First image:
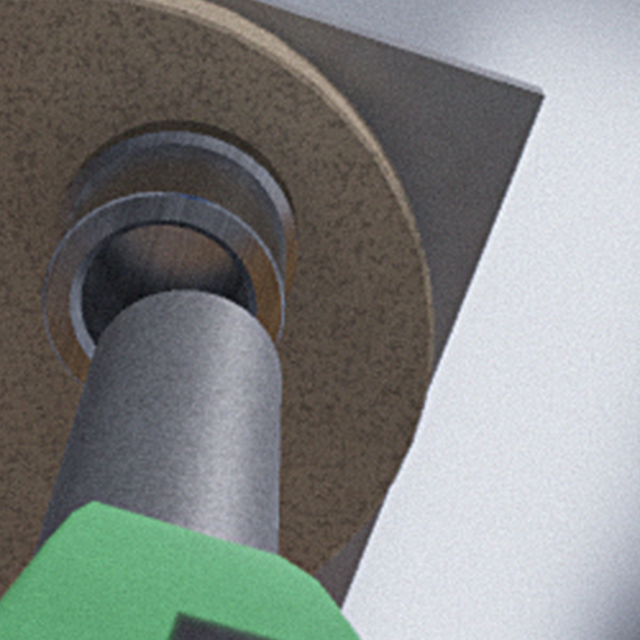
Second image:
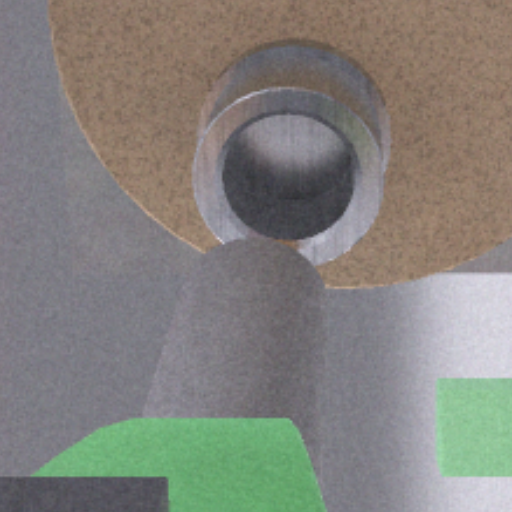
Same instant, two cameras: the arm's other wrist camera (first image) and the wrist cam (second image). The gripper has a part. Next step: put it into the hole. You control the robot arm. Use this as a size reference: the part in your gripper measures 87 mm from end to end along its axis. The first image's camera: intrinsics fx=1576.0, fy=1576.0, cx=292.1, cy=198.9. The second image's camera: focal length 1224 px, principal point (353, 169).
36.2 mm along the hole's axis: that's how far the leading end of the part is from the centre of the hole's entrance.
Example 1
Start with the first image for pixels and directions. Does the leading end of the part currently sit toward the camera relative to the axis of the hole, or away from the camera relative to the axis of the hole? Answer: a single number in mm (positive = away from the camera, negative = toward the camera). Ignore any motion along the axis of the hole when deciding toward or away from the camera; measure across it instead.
-7.3

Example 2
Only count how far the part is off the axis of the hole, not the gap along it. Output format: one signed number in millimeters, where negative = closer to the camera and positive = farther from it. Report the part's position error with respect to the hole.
-7.3

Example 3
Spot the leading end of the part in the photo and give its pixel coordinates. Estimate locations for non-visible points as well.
(186, 372)

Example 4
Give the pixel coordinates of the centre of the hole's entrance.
(163, 307)

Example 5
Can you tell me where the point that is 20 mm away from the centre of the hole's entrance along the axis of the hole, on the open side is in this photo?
(151, 364)

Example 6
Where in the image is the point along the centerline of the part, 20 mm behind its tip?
(175, 446)

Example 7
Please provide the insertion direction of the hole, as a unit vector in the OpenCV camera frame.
[0.00, -0.32, 0.95]

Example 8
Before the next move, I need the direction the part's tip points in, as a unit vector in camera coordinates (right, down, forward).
[0.00, -0.32, 0.95]

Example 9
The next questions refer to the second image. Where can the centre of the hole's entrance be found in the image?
(288, 181)

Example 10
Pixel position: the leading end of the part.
(255, 301)

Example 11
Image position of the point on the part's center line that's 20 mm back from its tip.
(245, 359)

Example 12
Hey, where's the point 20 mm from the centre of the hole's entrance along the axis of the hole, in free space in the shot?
(282, 219)

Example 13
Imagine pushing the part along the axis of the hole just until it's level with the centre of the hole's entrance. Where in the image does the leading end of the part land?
(269, 220)

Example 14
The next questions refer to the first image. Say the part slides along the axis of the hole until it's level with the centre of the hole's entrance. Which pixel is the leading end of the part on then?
(203, 268)
